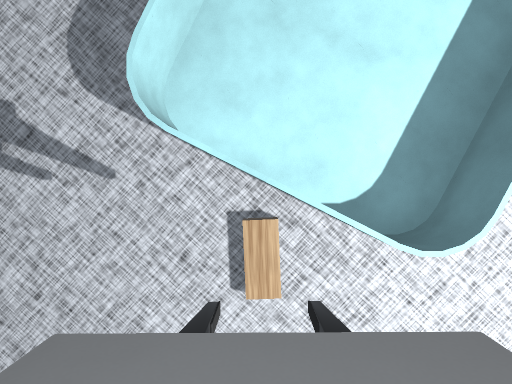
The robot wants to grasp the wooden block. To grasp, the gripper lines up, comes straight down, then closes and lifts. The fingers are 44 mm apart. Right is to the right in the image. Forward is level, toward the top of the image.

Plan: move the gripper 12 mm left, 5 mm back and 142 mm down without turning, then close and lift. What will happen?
A finger hits the wooden block on the way in.
